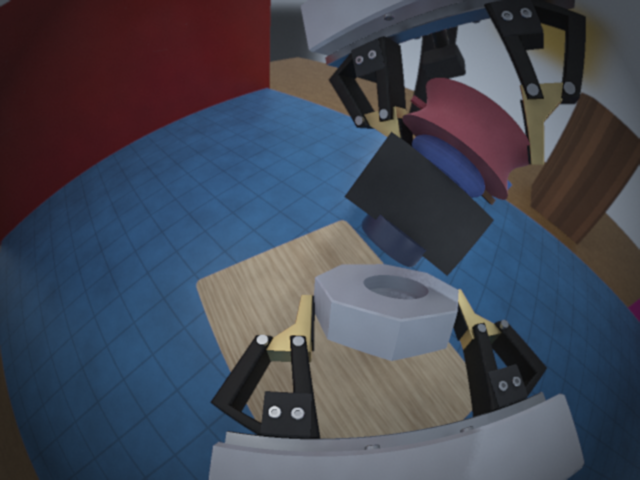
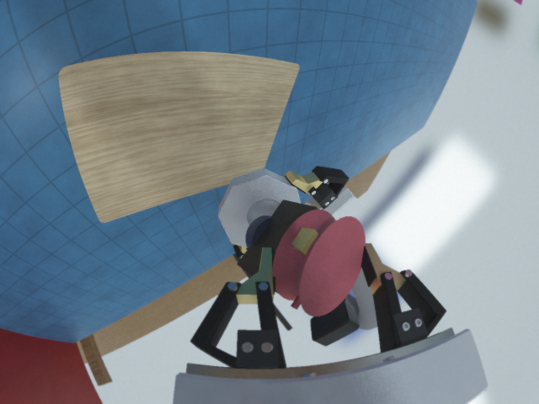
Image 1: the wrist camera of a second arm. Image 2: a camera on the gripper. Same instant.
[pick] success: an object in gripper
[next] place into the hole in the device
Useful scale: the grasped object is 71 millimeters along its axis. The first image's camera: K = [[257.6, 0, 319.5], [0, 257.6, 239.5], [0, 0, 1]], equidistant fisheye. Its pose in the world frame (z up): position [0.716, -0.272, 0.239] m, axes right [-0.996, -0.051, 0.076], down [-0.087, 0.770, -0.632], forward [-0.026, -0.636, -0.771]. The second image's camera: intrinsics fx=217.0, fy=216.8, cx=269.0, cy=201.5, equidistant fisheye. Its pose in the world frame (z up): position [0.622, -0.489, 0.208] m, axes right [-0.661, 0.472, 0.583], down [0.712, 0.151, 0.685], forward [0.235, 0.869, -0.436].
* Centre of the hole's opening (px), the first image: (396, 285)
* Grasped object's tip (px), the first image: (387, 244)
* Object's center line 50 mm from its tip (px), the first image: (454, 158)
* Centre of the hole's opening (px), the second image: (266, 216)
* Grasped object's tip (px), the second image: (262, 235)
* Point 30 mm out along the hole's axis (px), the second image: (271, 237)
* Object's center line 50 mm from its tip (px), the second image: (310, 257)
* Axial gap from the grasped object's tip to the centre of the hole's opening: 19.7 mm
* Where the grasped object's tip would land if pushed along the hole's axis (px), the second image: (259, 221)
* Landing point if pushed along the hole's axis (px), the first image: (381, 284)
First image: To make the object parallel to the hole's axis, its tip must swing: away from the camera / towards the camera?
Towards
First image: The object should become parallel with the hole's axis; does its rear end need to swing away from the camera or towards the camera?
Away
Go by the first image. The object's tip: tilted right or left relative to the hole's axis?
Left
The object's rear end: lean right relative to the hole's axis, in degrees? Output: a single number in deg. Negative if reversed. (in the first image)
32
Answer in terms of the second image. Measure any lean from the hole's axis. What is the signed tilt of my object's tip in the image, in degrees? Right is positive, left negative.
-31°
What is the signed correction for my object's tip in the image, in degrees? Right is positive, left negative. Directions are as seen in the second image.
31°
